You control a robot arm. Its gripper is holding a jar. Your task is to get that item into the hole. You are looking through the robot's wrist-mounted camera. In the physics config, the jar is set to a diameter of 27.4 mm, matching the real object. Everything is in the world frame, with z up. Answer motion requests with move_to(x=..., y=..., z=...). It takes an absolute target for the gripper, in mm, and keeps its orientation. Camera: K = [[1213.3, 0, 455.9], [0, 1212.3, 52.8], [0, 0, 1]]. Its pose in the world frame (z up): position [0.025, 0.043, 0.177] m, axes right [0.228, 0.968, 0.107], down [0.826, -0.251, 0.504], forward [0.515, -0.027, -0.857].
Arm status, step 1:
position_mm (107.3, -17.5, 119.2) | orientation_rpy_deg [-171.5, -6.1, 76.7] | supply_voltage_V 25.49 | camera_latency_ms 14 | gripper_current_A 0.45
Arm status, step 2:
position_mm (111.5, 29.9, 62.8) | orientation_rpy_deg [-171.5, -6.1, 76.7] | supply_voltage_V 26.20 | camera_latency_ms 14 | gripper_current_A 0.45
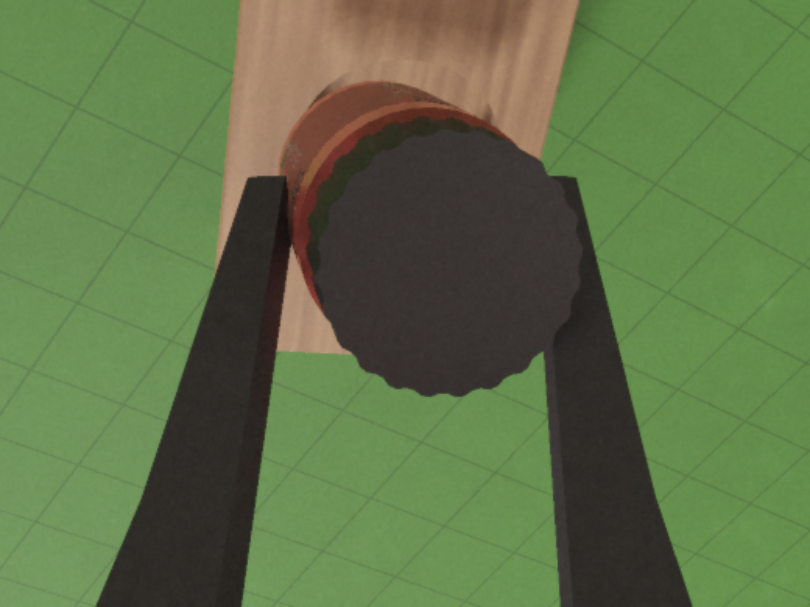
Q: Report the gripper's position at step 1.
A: (107.3, -17.5, 119.2)

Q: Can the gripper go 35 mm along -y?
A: move_to(x=111.5, y=-5.1, z=62.8)
